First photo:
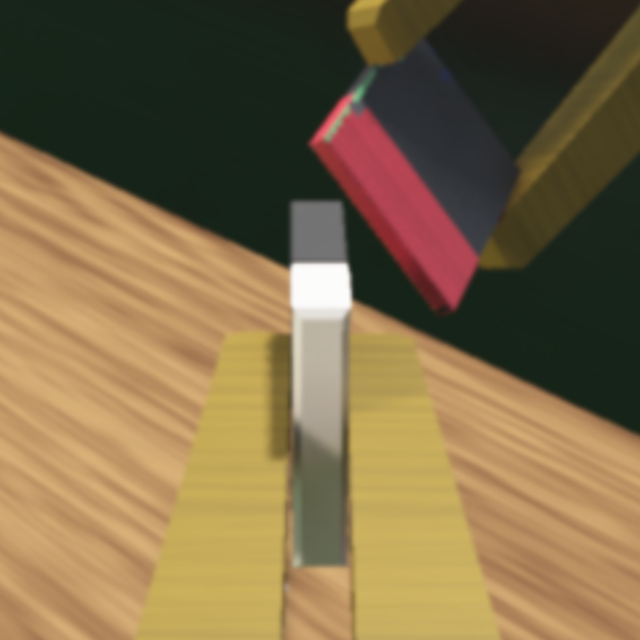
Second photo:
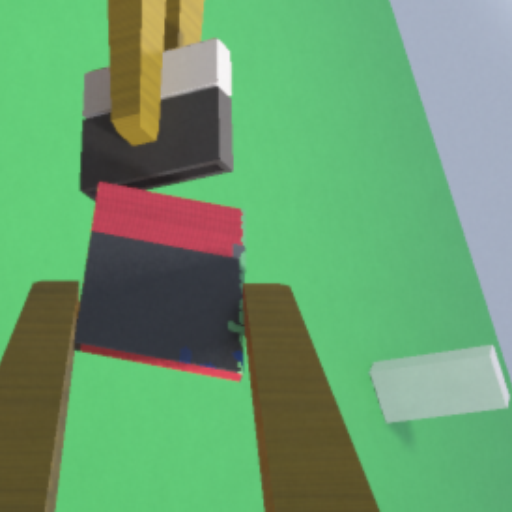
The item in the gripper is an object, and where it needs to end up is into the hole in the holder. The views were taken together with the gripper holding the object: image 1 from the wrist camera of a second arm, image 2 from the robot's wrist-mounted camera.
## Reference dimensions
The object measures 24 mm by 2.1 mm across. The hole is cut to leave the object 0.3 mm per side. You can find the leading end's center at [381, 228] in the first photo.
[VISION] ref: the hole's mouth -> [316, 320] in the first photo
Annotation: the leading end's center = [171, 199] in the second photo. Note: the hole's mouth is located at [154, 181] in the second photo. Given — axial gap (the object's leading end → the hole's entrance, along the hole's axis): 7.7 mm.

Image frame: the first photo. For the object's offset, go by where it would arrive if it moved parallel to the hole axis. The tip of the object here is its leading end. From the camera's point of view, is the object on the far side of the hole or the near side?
The near side

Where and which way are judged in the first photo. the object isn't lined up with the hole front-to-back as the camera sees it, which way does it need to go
back, away from the camera

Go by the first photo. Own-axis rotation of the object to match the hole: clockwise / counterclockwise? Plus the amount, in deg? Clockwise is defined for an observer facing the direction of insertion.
37.8° counterclockwise

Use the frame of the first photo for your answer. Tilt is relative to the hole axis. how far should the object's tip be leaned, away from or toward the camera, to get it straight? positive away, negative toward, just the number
-5.3°

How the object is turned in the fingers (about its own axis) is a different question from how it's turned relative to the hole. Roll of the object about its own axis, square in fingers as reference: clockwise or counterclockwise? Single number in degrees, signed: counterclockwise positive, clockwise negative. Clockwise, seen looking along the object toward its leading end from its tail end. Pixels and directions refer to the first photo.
-10.4

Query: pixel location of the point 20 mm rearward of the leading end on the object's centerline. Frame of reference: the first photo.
[432, 142]

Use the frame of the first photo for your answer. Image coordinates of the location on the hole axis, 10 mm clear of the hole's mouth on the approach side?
[314, 277]

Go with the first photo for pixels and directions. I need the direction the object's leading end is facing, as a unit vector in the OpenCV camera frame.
[-0.36, 0.34, -0.87]

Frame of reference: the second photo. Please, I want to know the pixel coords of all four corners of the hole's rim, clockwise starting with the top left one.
[88, 191], [216, 163], [223, 170], [96, 197]

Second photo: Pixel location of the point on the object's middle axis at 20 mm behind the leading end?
[163, 295]

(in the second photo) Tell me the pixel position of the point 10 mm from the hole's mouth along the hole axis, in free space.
[154, 236]

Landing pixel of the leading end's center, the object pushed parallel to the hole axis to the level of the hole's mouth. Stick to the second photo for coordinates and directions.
[171, 155]

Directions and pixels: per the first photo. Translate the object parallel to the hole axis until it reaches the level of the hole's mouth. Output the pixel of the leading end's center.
[386, 259]

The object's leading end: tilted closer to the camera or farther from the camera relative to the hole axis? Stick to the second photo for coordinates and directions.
farther

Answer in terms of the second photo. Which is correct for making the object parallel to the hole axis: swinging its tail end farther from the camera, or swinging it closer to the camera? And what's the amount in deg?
21.6° farther

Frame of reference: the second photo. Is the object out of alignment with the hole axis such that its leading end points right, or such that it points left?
right
